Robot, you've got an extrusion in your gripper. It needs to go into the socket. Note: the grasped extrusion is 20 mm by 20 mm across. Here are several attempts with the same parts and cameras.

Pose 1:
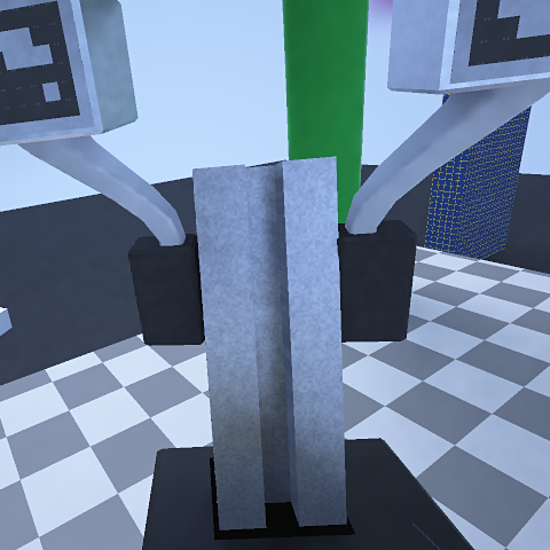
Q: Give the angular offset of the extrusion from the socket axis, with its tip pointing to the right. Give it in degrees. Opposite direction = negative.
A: 0.4

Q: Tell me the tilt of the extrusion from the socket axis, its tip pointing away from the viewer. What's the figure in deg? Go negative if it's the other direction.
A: 0.1

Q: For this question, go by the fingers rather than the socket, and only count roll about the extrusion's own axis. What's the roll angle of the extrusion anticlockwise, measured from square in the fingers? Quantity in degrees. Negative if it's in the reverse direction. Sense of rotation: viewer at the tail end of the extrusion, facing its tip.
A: 8.0

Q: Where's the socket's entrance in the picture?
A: [271, 490]

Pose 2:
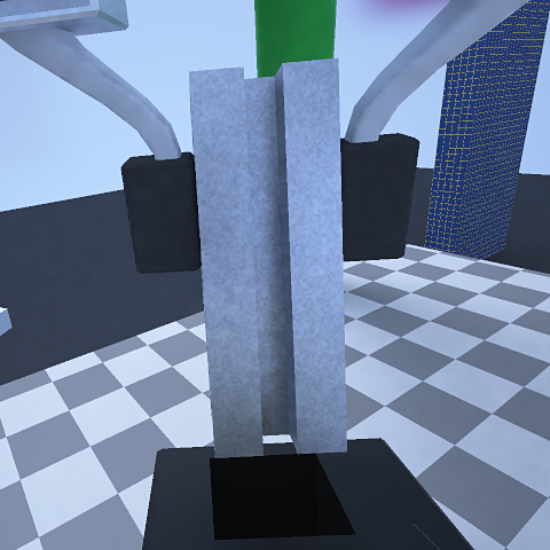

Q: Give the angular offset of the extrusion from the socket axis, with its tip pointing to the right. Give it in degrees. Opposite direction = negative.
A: 0.1

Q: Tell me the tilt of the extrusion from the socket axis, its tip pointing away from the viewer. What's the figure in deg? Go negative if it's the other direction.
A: 0.0

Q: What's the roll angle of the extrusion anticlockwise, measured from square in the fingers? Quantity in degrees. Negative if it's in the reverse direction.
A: 3.5

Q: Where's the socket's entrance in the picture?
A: [271, 490]

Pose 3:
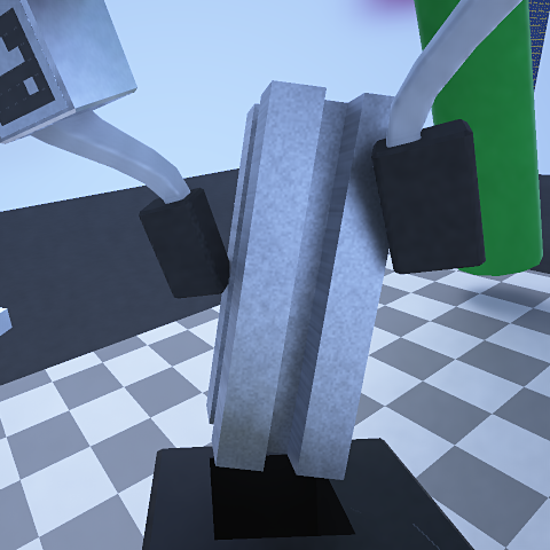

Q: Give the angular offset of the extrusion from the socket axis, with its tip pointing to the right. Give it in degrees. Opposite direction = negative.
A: -11.1

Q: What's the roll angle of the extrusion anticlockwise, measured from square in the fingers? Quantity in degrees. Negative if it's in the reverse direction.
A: 31.9

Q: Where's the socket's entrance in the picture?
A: [271, 490]

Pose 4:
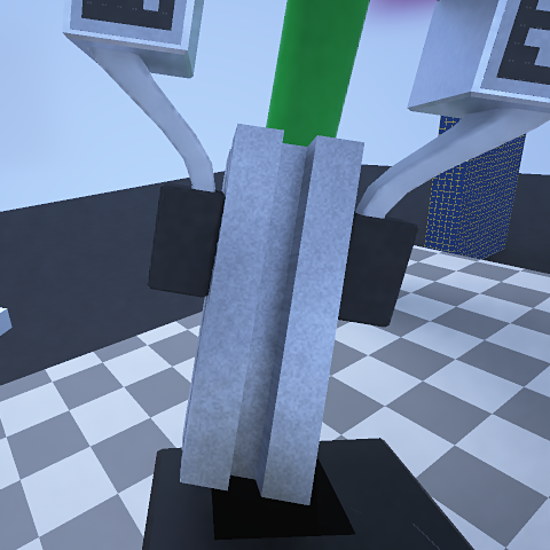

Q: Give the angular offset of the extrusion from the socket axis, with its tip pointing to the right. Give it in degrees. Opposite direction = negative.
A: -11.9

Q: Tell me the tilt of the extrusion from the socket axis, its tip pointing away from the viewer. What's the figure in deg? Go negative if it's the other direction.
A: -11.4

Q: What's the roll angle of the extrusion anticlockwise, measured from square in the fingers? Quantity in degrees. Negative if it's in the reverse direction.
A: 0.0

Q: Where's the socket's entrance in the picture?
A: [271, 490]

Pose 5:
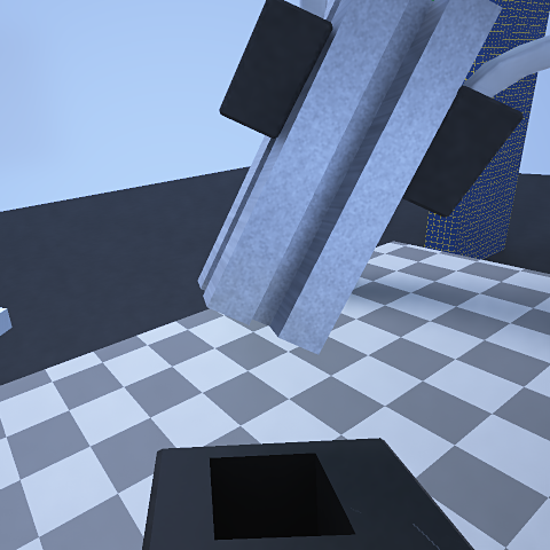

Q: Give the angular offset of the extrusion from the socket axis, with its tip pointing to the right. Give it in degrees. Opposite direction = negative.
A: -28.2

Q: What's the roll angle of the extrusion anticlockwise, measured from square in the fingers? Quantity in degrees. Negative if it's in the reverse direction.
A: 4.2

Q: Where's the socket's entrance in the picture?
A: [271, 490]

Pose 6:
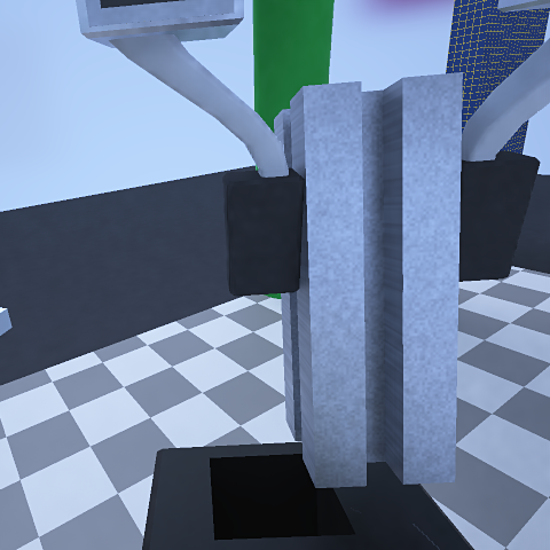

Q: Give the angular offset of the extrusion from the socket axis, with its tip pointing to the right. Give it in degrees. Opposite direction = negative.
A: 0.0

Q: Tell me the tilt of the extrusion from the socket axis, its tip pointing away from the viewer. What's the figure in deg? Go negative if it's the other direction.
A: 0.0

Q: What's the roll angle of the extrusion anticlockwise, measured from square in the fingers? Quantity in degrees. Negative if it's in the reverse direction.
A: 0.0

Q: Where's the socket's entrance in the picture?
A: [271, 490]

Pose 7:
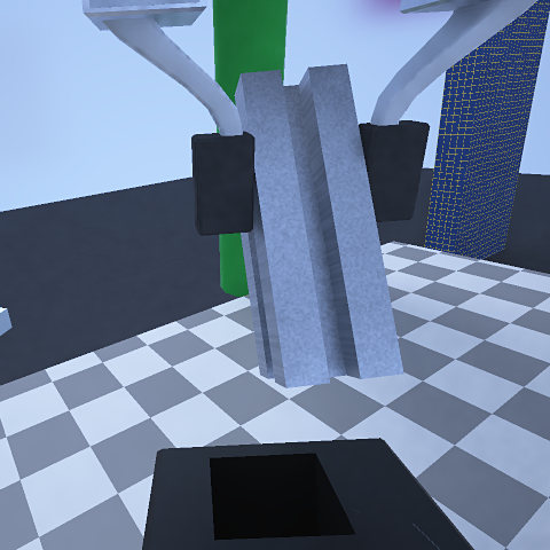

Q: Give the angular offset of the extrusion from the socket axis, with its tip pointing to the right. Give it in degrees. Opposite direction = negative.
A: 6.3

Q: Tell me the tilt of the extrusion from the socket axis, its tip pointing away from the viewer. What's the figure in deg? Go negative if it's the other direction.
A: -14.6

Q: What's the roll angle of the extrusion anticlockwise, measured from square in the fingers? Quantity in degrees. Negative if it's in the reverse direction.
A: -0.2

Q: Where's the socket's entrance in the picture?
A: [271, 490]

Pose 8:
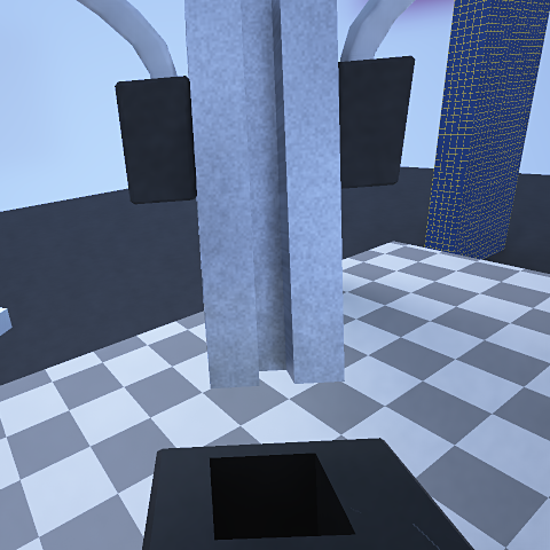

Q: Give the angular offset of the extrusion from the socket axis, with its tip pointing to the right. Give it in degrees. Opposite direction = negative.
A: 0.0

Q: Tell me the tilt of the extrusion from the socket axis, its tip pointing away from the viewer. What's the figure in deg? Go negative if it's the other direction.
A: 0.0

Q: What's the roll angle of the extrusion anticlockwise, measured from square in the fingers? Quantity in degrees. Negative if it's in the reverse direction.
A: 0.0

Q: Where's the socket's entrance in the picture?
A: [271, 490]
